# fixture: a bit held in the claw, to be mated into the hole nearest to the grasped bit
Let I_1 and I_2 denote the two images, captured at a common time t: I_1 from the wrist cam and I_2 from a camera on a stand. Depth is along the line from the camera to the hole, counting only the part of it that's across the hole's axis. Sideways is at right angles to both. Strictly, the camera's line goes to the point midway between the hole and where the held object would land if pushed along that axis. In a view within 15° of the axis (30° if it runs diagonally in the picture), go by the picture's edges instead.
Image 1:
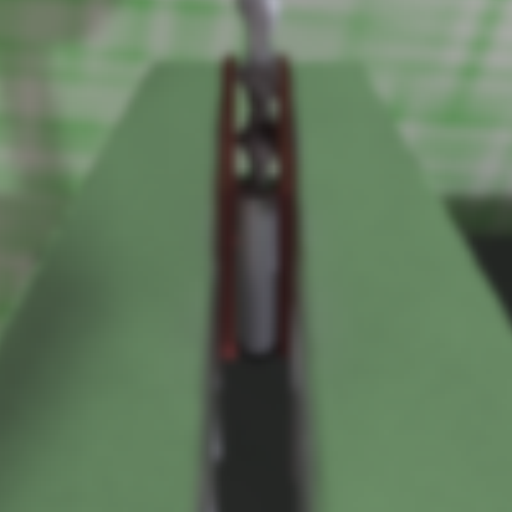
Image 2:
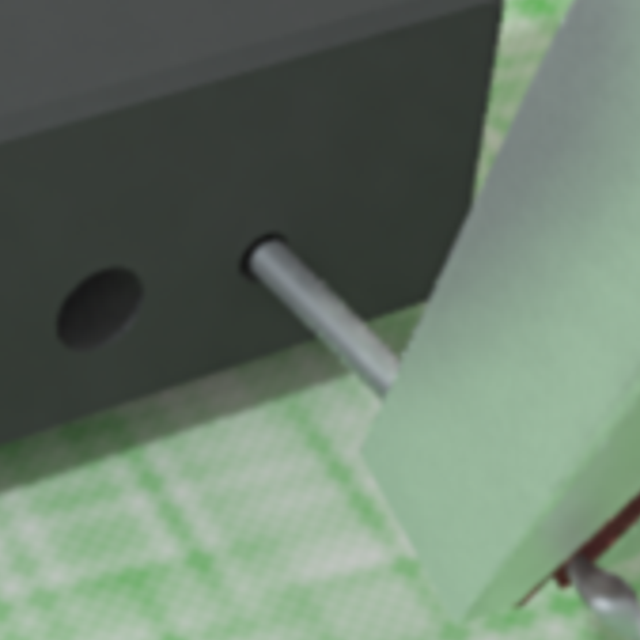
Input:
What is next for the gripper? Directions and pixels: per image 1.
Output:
It's lined up and straight, so slide it straight in.
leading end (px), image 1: (256, 340)
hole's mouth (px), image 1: (257, 338)
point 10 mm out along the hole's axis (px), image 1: (257, 287)
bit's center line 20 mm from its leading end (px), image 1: (256, 232)
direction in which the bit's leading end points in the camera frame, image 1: [0.02, 0.68, 0.73]
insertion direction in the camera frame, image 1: [0.02, 0.68, 0.73]
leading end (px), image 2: (266, 255)
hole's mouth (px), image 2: (263, 257)
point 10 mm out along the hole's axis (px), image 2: (332, 326)
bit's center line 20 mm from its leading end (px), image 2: (409, 397)
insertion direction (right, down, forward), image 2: [-0.44, -0.50, 0.75]
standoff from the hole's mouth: 0.2 mm
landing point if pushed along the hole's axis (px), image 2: (265, 254)
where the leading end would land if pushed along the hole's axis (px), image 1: (256, 340)

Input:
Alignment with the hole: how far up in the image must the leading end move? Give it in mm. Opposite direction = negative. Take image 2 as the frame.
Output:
-0.2
